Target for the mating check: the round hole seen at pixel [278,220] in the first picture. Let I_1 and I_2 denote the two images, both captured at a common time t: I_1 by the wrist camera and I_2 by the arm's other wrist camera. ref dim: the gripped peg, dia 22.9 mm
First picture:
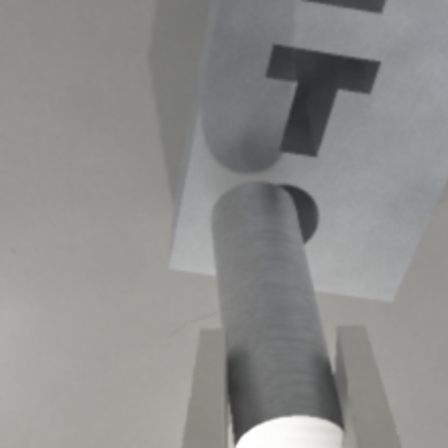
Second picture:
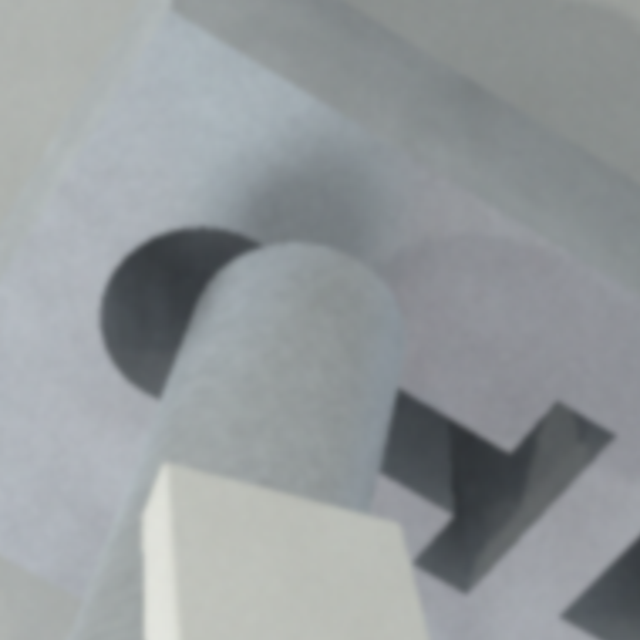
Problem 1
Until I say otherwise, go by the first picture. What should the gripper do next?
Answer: Swing the gripped peg's rear end 3 deg left and 6 deg closer to the camera, pivoting on its tip. Move the gripped peg 6.9 mm right and 10.0 mm farther from the camera. Then push it straight in.
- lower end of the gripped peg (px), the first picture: [252, 217]
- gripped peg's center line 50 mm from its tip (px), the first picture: [274, 351]
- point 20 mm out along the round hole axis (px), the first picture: [282, 259]
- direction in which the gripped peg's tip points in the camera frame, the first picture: [-0.01, -0.75, 0.66]
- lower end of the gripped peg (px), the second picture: [296, 340]
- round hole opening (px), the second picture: [199, 320]
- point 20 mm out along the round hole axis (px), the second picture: [185, 404]
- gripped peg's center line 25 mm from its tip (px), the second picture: [260, 462]
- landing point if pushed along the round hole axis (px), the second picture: [300, 286]
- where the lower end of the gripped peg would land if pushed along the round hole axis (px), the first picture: [250, 192]

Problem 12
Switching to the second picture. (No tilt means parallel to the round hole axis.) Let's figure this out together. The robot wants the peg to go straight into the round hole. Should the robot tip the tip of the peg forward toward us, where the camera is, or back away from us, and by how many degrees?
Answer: Back away from us, 2 degrees.

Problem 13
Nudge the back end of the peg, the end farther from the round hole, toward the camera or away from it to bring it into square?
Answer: Toward the camera

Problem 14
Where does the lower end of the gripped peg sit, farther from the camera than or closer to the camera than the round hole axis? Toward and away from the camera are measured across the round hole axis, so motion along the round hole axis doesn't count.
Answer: closer

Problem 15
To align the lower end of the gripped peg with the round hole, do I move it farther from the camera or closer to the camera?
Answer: farther
